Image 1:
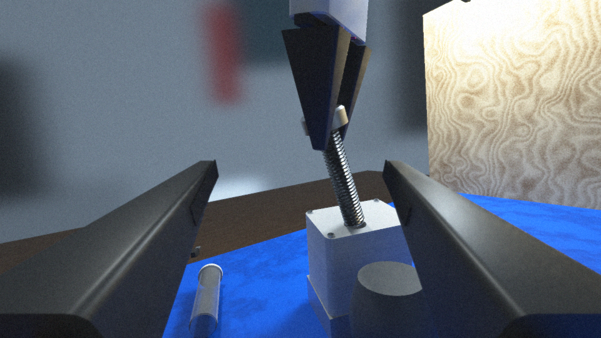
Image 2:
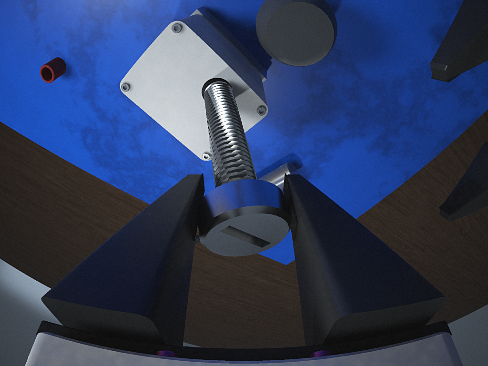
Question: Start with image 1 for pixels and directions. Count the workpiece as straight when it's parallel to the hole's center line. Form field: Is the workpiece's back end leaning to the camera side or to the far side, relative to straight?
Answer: The back end leans 7° to the camera side.
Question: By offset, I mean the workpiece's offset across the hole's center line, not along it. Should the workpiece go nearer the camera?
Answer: No
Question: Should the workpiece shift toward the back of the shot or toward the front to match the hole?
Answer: Toward the back
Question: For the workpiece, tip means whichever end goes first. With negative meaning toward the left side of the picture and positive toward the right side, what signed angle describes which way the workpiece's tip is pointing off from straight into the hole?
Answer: +14°
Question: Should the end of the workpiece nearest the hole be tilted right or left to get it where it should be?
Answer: left
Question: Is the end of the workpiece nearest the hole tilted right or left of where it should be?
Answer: right
